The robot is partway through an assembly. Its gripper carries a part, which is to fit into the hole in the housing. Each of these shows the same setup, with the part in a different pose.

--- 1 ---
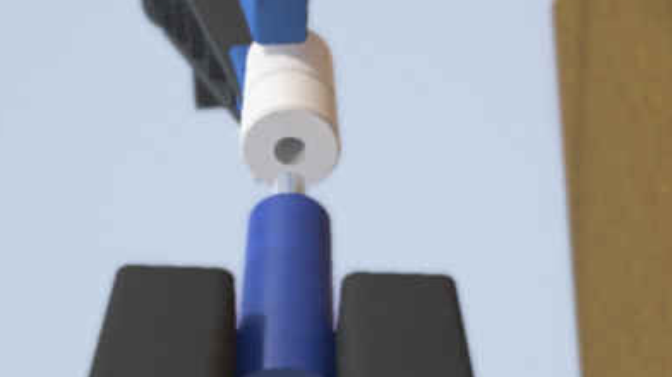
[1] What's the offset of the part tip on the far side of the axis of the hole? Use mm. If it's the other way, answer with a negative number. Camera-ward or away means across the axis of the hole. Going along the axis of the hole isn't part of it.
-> -1.8

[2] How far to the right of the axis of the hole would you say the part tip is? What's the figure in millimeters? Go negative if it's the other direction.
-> +0.1

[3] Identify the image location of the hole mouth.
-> (290, 151)

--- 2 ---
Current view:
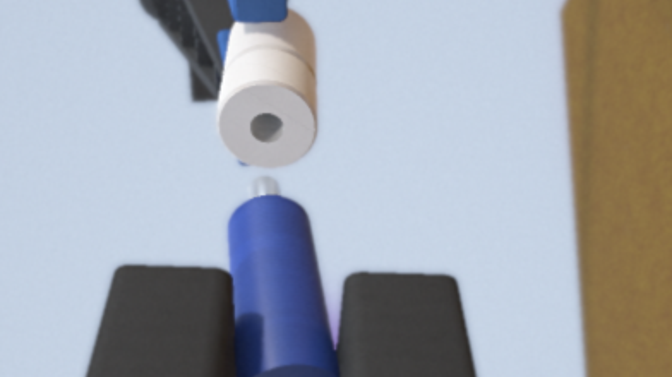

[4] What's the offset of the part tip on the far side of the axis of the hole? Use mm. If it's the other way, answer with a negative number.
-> +1.3

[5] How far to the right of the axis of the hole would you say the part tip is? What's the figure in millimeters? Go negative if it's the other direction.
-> +0.2

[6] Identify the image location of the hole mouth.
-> (267, 128)

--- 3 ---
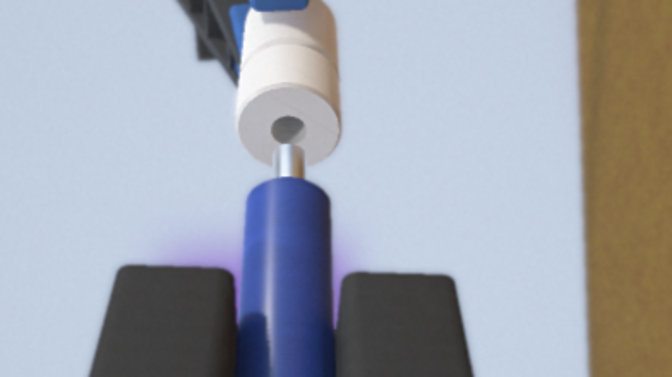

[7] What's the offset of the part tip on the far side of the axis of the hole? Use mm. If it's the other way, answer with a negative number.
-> -1.8

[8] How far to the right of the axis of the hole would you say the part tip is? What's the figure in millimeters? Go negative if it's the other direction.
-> +0.2

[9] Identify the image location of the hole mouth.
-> (288, 130)
